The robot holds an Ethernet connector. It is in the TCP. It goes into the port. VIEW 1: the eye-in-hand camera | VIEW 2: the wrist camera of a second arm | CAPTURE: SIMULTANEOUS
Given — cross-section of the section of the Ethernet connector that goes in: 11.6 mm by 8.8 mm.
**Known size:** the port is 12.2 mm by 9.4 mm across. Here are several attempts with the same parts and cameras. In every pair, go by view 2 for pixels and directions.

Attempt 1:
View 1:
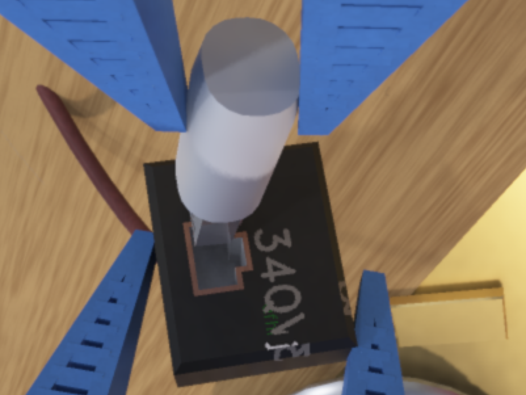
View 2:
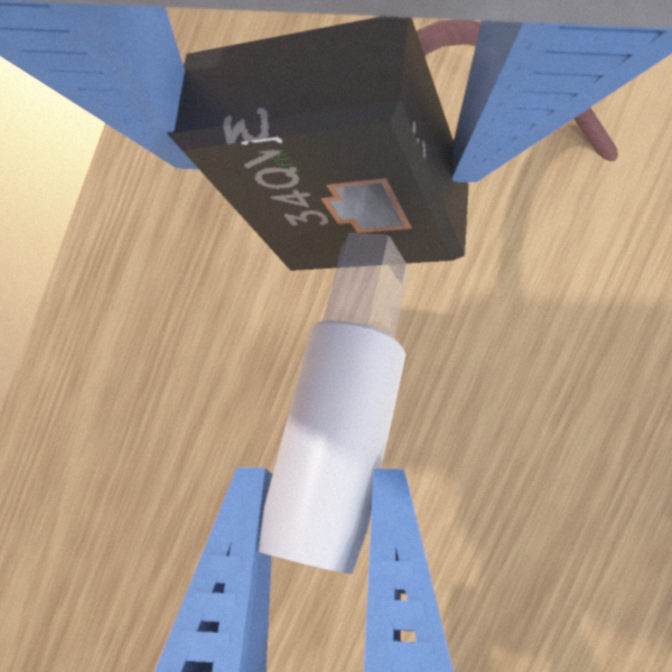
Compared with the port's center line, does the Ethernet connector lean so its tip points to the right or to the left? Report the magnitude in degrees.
7° right

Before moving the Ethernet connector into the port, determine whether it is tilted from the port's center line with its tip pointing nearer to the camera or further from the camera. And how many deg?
4° nearer

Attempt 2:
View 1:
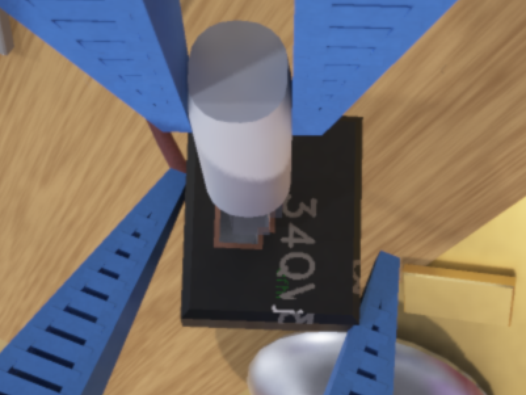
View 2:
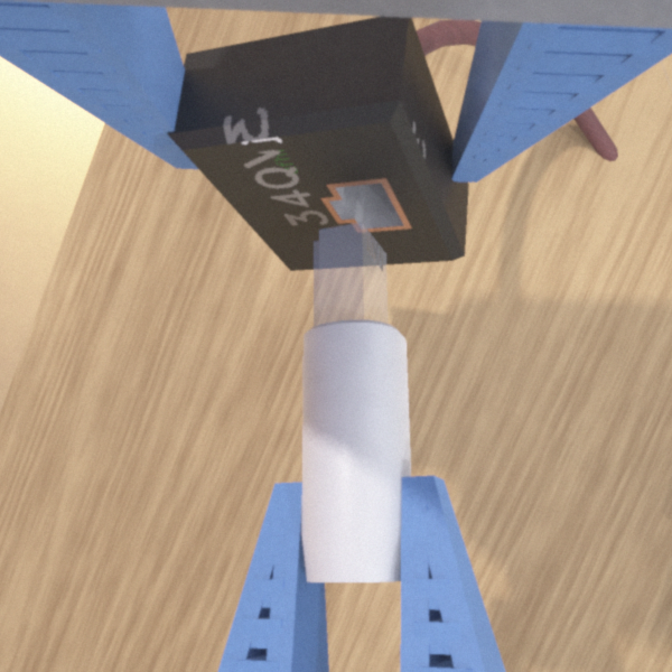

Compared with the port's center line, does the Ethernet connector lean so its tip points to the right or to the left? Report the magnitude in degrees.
7° left

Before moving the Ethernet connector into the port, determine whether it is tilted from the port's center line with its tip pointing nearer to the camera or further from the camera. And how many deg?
3° nearer
